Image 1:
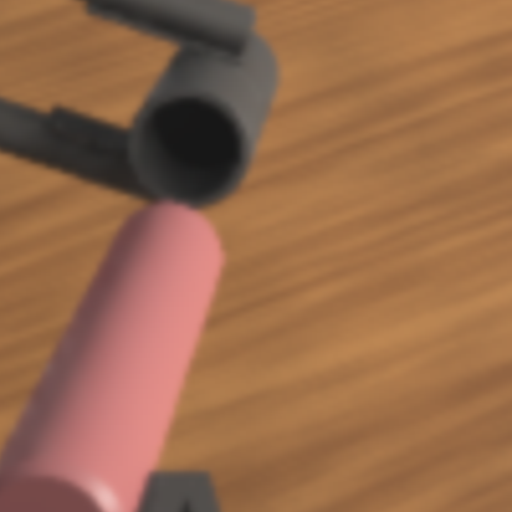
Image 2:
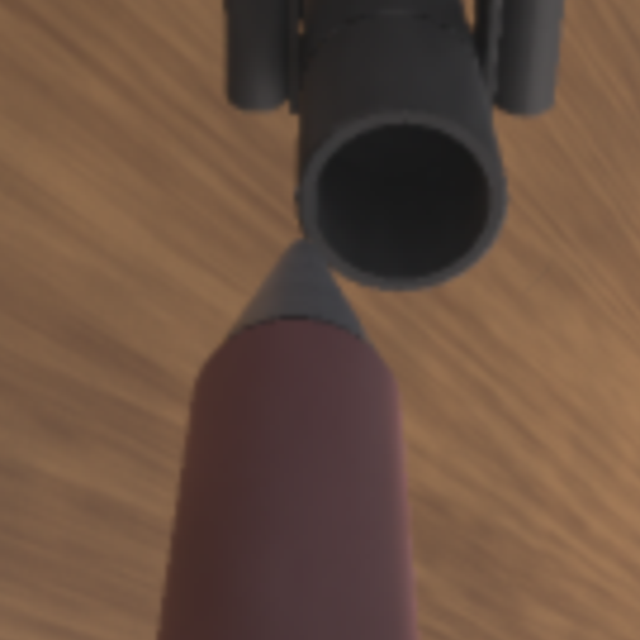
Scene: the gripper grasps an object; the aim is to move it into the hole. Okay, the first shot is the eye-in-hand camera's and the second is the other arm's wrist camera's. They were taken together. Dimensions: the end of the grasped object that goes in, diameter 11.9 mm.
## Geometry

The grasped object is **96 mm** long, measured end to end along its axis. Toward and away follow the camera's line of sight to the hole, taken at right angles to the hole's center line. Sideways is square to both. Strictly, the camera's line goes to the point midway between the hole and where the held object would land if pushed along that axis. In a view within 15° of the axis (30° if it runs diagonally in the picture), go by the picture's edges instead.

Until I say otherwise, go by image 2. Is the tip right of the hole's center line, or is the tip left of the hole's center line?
Left

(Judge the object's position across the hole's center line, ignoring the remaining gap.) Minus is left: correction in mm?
7 mm

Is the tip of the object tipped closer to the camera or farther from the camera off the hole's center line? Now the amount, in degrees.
0°

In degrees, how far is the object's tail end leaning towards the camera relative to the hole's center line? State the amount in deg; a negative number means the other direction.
0

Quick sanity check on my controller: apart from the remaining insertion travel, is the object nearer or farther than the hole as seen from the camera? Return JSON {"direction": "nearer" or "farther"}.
{"direction": "farther"}

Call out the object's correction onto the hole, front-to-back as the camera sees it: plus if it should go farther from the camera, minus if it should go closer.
-2 mm

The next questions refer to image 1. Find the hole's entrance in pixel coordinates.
[188, 148]

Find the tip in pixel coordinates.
[184, 215]

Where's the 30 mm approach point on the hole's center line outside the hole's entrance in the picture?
[157, 212]

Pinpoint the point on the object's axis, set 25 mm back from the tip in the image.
[158, 274]

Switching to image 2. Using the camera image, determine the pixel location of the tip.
[301, 253]

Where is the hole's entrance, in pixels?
[401, 203]

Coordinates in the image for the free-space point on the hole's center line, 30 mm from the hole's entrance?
[428, 482]

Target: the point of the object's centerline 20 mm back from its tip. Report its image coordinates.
[295, 434]

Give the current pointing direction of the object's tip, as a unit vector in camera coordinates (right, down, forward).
[0.03, -0.40, 0.92]

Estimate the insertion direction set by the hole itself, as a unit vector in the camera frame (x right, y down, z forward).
[0.03, -0.40, 0.92]

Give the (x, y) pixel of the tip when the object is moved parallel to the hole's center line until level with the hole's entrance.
[302, 229]

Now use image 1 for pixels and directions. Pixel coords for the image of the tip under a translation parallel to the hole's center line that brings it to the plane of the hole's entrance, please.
[187, 208]
